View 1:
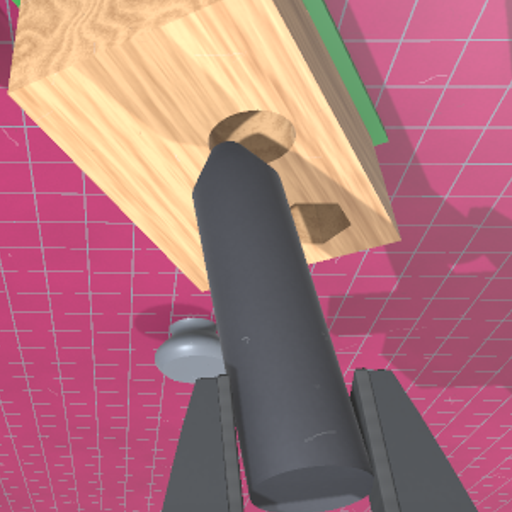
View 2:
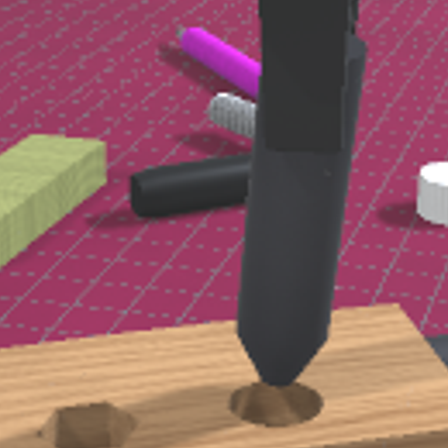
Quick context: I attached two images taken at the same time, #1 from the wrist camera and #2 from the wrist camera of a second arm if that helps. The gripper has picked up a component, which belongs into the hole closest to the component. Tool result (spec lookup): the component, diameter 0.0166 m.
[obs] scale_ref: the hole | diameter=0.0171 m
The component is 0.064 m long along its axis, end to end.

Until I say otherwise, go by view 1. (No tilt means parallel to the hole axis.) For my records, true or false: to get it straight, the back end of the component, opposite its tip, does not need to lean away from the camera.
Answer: False
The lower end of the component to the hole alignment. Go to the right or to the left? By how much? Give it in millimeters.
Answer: 5 mm right
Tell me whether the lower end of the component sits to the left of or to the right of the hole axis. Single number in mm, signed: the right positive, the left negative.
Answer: -5
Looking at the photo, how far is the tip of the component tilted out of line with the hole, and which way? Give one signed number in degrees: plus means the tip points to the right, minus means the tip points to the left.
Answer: -5°
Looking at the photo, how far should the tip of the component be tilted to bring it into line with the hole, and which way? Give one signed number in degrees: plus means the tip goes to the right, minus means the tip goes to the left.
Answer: 5°
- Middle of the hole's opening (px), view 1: [251, 139]
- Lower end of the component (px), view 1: [227, 153]
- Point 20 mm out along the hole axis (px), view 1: [264, 223]
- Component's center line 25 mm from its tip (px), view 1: [252, 255]
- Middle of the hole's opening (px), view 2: [276, 402]
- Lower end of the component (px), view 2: [277, 376]
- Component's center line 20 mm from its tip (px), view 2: [287, 281]
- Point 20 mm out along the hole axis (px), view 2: [277, 302]
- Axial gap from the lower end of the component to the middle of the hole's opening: 3 mm
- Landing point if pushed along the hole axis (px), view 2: [277, 389]
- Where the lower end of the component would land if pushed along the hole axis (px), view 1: [225, 143]
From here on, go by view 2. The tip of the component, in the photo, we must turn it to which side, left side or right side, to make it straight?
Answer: right
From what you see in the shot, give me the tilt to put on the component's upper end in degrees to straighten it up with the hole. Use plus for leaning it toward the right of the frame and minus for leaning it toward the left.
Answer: -4°
